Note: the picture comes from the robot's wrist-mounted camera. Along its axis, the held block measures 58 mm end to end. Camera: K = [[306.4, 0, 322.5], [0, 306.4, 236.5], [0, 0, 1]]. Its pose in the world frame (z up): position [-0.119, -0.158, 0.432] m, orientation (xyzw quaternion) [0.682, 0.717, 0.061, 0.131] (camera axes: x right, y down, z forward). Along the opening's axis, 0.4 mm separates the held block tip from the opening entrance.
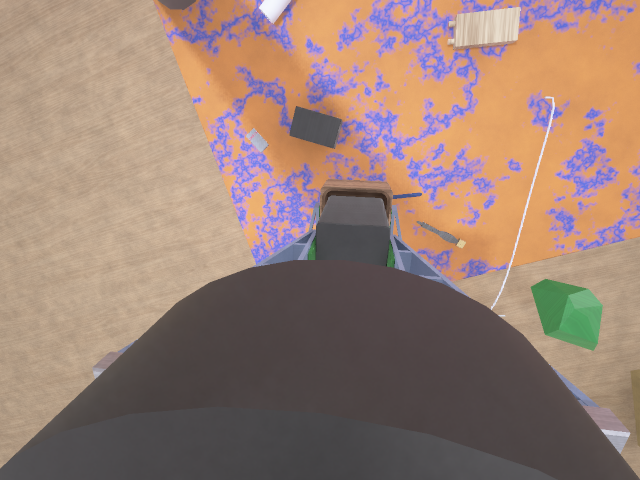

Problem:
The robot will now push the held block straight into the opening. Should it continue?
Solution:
Yes. It's lined up and straight, so slide it straight in.
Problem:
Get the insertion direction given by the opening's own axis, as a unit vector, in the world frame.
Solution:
[-0.08, 0.01, -1.00]
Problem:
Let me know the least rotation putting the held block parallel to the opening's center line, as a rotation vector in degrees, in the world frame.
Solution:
[0, -1, 0]
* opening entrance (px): (354, 222)
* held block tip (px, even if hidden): (354, 222)
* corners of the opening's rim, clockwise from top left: (325, 190), (388, 193), (382, 252), (323, 248)
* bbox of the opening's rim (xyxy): [323, 190, 388, 252]
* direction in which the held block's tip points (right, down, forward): [0.12, -0.35, 0.93]
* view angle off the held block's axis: 18.0°
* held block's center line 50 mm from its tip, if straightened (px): (351, 251)
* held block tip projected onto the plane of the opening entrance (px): (354, 222)
